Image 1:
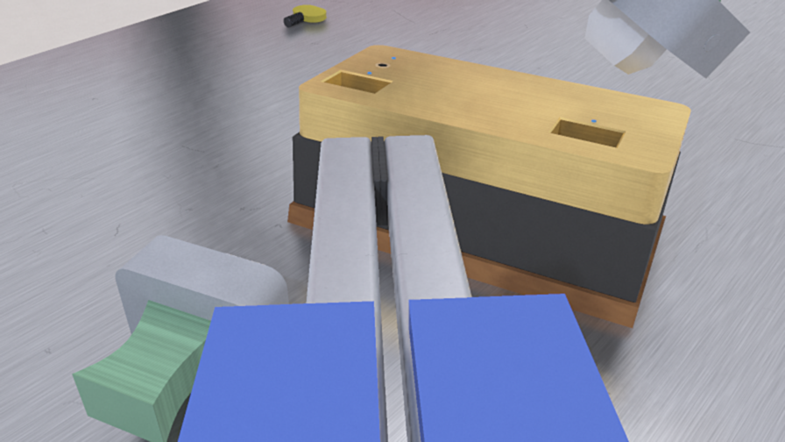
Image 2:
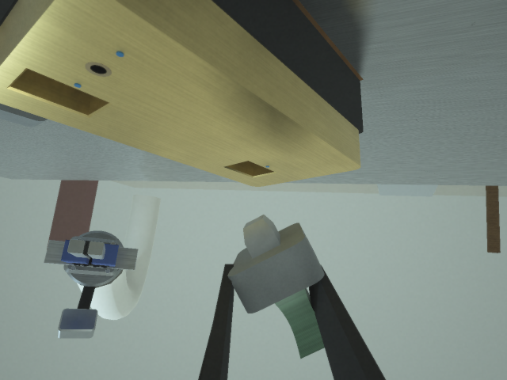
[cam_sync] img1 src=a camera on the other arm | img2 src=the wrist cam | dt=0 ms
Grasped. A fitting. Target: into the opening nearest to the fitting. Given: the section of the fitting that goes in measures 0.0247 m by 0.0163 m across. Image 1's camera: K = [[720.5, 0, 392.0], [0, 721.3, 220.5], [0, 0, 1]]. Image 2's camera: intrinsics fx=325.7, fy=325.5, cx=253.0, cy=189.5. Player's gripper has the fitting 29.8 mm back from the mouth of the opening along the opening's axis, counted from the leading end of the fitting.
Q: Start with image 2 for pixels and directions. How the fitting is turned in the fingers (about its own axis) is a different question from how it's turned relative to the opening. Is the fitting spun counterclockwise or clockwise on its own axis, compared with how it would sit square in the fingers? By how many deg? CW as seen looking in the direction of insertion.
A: 6° counterclockwise
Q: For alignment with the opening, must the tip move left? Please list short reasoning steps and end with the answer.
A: Tip at (253, 221), opening at (250, 169)
Gap along the axis ≈ 29.8 mm
Pushed straight in, it lands at (255, 169)
Its miss has a component of 4.1 px right
Scale that way ≈ 1.74 px/mm
Offset = 4.1 / 1.74 = 2.4 mm
=> Yes
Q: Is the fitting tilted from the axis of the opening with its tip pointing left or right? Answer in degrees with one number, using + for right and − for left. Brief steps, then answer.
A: Tip at (253, 221)
50 mm back along its center line: (295, 300)
If it were straight, that would be at (251, 317)
The difference has a component of 45.4 px right
At about 1.87 px/mm, that's 45.4 / 1.87 = 24.3 mm
Its tail end leans asin(24.3 / 50) = 29° that way, so its tip points left
=> -29
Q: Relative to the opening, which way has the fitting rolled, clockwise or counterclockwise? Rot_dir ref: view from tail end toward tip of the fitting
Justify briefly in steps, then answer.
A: Across its tip, its midline runs from (244, 225) to (263, 216)
Matched to the opening, that would run from (246, 224) to (261, 217)
So it's rolled about 31° clockwise
=> Clockwise
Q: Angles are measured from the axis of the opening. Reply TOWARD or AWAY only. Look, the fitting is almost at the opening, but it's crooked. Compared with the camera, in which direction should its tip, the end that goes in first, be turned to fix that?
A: AWAY
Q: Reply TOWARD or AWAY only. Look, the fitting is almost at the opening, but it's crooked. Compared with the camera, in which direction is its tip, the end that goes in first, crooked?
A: TOWARD
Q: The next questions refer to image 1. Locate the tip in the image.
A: (606, 56)
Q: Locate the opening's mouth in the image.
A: (587, 131)
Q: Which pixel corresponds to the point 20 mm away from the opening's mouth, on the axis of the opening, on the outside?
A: (597, 82)
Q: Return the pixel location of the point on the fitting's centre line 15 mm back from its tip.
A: (635, 23)
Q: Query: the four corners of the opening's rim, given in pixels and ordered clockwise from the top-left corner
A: (560, 117), (624, 131), (615, 147), (550, 132)
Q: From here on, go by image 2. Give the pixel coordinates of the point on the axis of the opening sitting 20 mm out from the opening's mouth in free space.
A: (250, 203)
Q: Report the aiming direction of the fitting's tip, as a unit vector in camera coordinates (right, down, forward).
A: [-0.47, -0.88, -0.01]
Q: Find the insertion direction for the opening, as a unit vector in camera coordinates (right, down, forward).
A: [0.02, -0.97, 0.24]
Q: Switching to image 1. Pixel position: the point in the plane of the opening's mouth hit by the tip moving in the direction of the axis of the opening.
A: (590, 130)
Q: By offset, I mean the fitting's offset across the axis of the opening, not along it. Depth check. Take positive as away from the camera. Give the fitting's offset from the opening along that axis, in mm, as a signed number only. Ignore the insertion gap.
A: +2.2
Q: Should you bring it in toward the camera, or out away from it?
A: In toward the camera
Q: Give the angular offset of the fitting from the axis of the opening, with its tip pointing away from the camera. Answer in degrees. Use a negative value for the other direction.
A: -11
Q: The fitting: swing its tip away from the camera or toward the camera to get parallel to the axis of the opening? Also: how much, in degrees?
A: 11° away
